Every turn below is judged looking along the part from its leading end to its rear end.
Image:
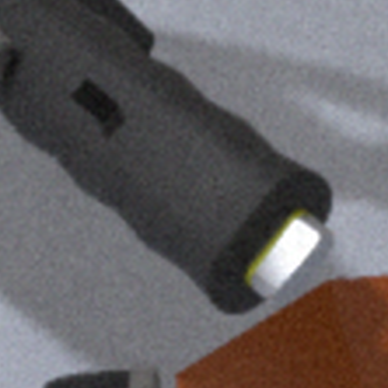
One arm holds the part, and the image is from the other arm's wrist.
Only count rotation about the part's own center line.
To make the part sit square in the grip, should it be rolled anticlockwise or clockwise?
anticlockwise

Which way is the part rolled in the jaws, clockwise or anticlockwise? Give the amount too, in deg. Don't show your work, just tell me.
clockwise, 32°
